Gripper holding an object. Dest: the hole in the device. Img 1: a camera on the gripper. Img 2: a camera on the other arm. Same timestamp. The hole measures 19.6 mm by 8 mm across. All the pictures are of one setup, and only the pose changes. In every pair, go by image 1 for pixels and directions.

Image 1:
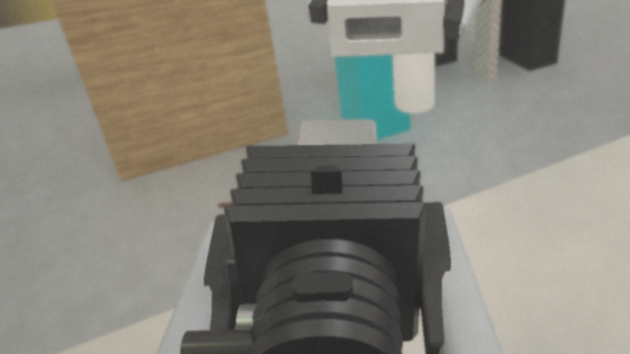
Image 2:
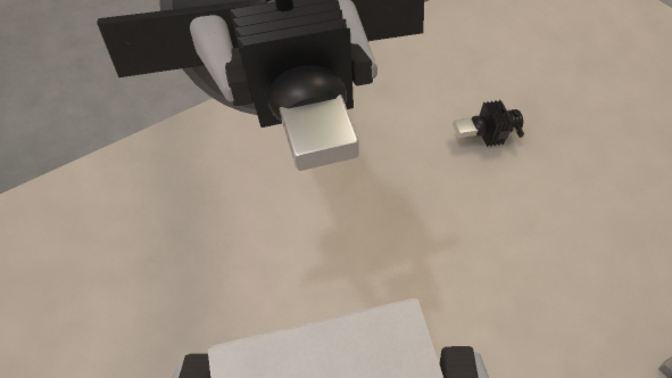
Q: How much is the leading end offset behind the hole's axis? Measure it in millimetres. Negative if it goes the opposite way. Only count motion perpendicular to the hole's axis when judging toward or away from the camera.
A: 12.6
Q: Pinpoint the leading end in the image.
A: [339, 131]
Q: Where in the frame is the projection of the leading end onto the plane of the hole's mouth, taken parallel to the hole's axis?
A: [349, 61]
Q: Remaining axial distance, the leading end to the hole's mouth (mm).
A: 52.5 mm

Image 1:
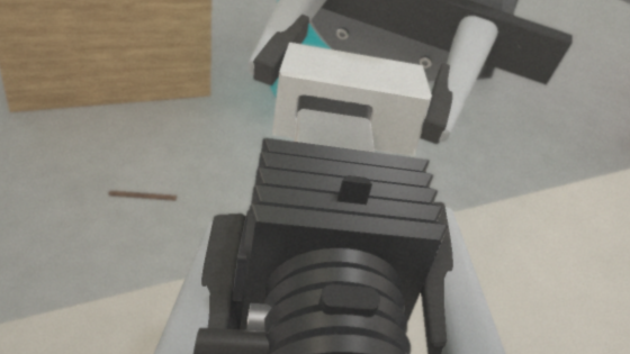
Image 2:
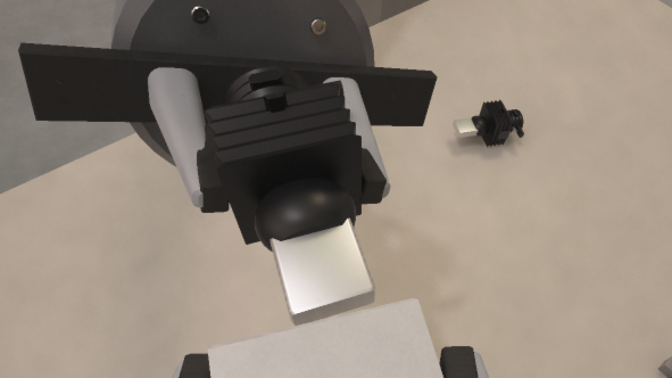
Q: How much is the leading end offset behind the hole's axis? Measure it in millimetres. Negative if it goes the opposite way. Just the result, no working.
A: 0.4
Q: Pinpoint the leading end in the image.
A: [333, 124]
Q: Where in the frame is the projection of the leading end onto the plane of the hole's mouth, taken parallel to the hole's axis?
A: [333, 115]
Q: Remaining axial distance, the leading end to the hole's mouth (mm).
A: 4.8 mm
